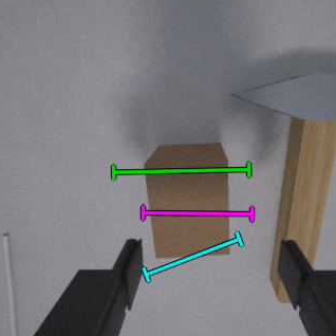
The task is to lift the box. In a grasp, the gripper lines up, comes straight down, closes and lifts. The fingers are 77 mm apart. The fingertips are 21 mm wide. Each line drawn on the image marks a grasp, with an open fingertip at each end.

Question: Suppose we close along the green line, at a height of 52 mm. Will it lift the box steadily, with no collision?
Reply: No
